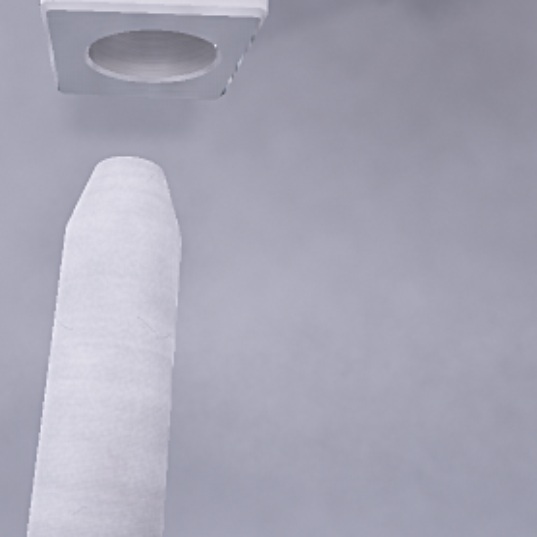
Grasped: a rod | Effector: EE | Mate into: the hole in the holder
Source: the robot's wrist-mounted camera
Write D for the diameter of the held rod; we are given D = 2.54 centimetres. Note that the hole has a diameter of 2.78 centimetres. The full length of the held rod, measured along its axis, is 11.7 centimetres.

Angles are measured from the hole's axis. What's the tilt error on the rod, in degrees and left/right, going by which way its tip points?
2° right
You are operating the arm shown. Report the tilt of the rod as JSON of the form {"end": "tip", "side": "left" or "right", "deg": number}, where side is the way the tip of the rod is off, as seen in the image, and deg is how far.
{"end": "tip", "side": "right", "deg": 2}
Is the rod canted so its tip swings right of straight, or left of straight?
Right
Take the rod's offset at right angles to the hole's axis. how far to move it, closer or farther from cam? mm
closer, 8 mm
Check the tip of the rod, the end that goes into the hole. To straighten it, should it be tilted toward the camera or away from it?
Toward the camera
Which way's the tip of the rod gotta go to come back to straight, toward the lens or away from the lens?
Toward
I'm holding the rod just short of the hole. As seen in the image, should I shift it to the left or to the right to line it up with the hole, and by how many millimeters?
To the right, 4 mm
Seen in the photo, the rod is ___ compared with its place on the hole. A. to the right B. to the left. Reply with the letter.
B
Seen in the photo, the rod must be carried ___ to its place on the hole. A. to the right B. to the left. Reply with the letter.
A
